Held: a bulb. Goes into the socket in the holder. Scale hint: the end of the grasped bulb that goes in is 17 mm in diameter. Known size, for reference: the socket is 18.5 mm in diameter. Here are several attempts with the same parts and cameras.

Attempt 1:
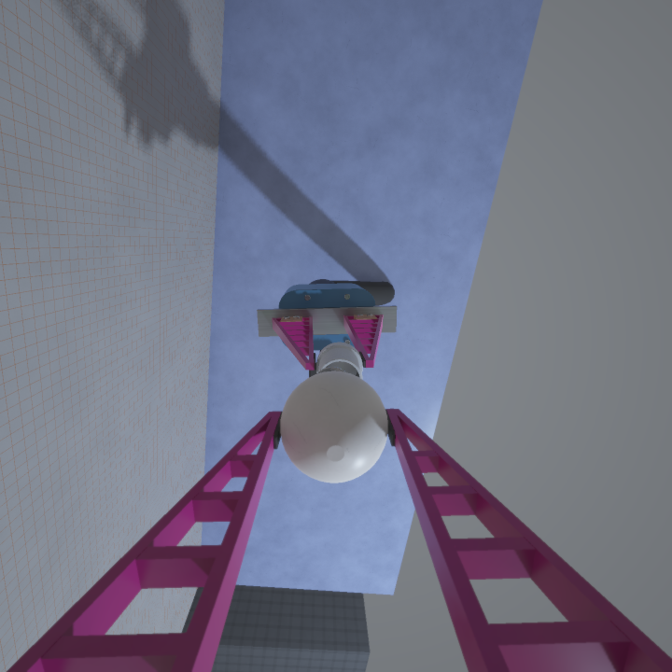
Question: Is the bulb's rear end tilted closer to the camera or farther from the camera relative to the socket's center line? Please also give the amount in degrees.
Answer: 2.2 degrees closer
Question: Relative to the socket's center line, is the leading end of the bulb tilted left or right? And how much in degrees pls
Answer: 1.4 degrees left
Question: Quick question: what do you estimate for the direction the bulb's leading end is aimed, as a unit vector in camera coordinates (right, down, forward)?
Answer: [-0.03, -0.20, 0.98]

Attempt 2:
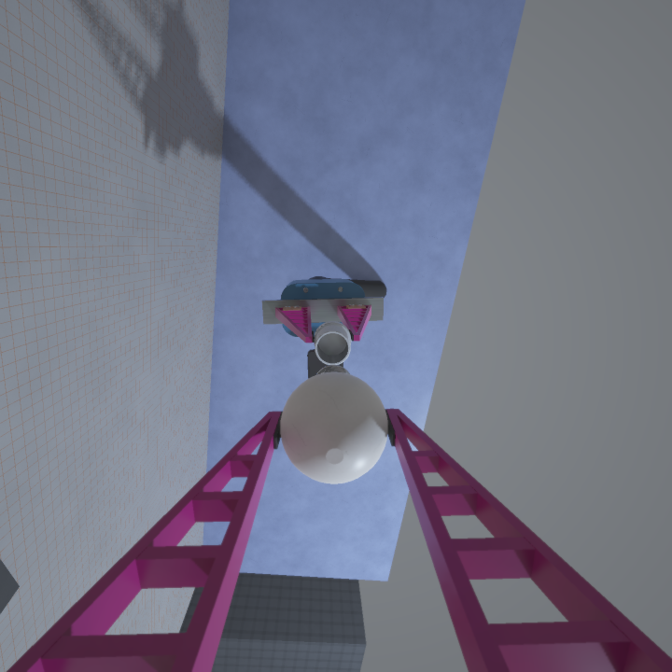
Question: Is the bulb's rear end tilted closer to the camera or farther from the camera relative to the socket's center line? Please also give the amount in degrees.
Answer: 0.0 degrees
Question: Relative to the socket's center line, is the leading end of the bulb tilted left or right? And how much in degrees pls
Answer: 0.0 degrees
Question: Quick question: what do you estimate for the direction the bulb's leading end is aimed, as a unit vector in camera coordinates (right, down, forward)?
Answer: [-0.01, -0.23, 0.97]

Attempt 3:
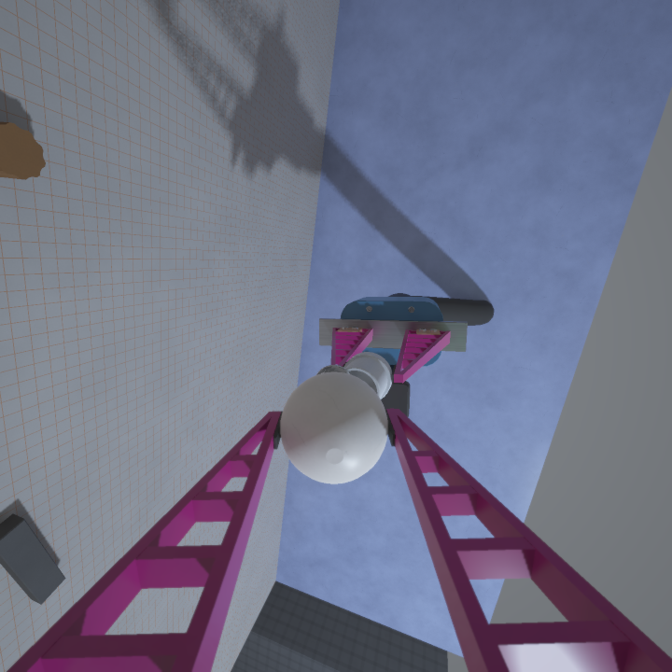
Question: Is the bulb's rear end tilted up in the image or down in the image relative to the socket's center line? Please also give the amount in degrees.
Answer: 2.8 degrees down
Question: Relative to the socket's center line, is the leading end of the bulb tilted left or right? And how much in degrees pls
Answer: 19.2 degrees left
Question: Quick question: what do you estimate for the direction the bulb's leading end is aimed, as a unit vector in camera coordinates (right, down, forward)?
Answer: [-0.01, -0.23, 0.97]

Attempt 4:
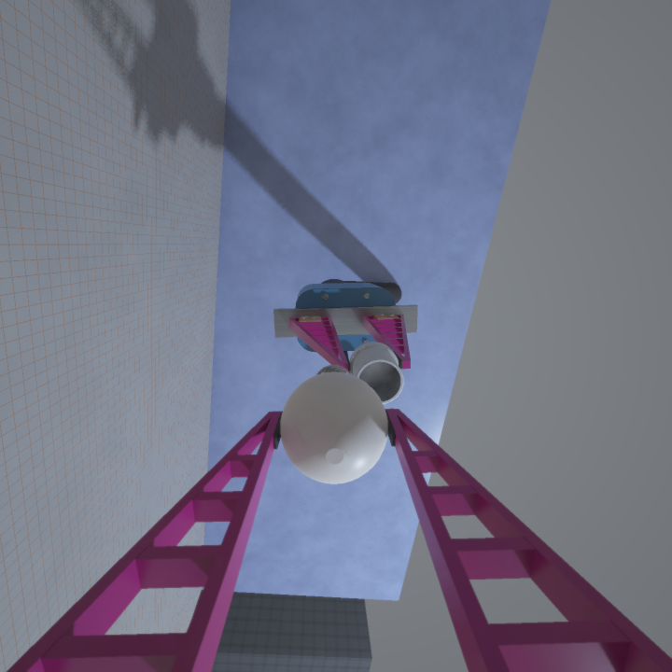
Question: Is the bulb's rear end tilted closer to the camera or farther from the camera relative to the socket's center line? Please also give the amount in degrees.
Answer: 0.0 degrees
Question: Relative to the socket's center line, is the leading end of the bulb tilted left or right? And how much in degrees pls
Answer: 0.0 degrees
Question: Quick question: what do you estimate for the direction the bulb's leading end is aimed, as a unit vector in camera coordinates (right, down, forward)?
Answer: [-0.01, -0.23, 0.97]

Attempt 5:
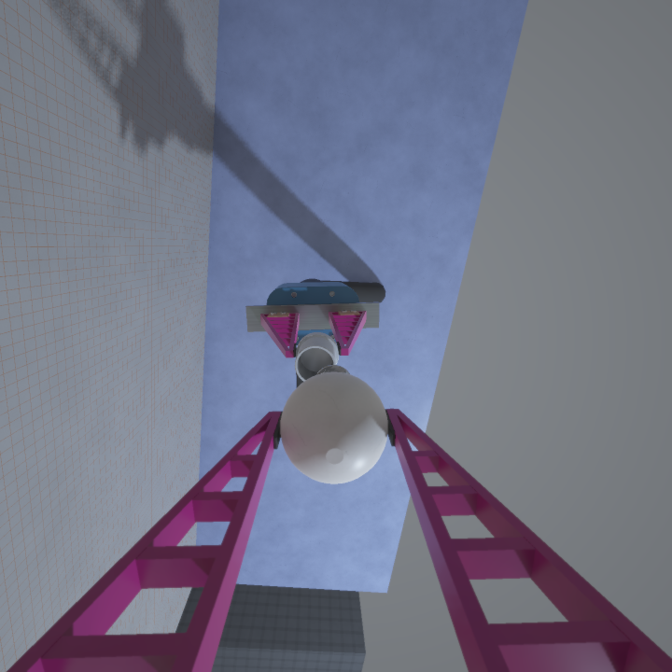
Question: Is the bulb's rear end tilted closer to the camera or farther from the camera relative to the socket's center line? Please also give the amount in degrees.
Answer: 0.1 degrees farther
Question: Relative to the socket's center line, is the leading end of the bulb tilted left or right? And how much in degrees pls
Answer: 0.2 degrees left
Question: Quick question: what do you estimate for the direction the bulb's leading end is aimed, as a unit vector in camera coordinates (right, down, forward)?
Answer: [-0.01, -0.23, 0.97]

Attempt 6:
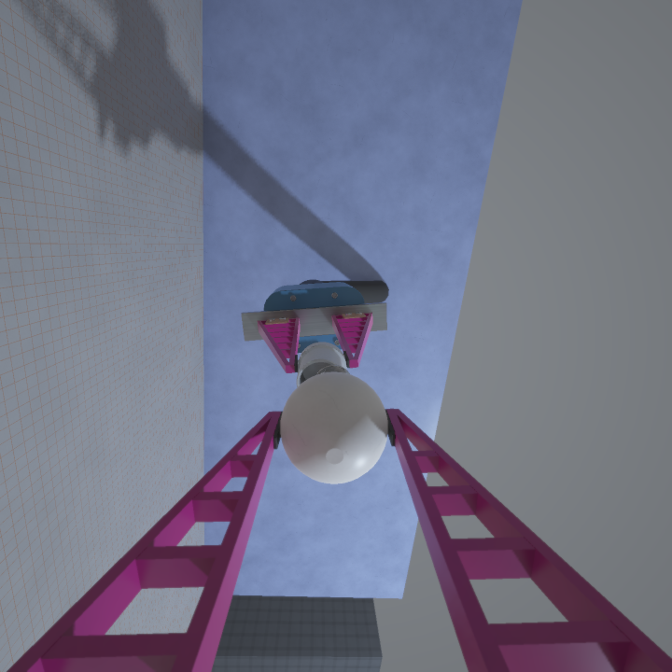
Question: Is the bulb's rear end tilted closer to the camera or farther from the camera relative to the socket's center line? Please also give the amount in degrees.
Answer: 0.0 degrees
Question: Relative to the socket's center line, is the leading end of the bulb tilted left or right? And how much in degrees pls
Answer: 0.0 degrees
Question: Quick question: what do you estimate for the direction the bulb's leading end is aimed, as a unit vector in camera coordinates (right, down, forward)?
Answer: [-0.01, -0.23, 0.97]

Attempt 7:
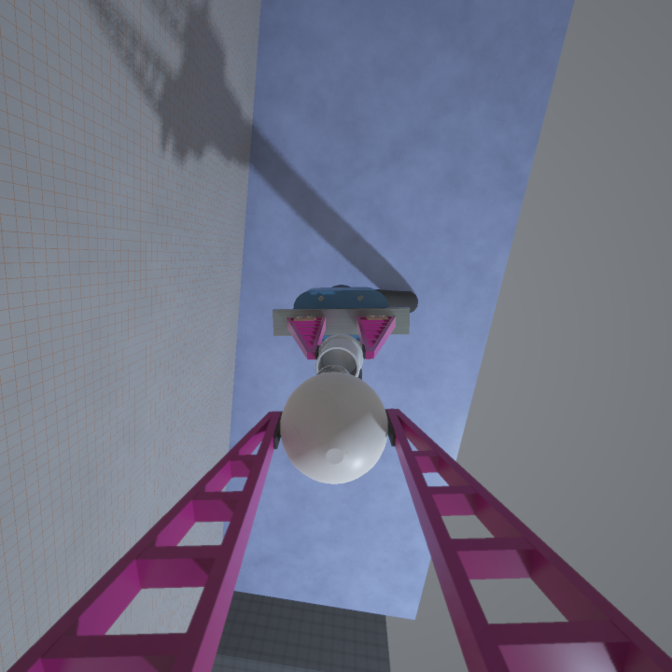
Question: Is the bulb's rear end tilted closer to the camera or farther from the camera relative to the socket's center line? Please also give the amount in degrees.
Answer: 0.5 degrees farther
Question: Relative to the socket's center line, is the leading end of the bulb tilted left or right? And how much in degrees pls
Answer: 6.2 degrees left
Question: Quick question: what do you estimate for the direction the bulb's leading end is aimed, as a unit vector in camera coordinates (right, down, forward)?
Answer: [-0.01, -0.23, 0.97]

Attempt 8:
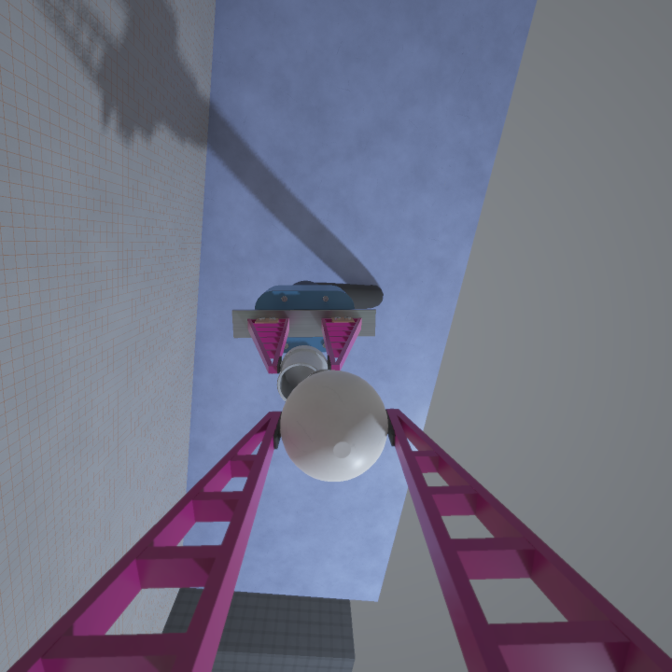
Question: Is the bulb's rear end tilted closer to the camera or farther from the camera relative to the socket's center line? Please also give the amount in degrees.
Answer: 4.9 degrees closer
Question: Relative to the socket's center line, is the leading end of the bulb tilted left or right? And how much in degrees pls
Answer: 6.1 degrees left
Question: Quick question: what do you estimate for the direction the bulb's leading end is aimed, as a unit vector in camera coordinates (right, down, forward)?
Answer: [-0.13, -0.16, 0.98]
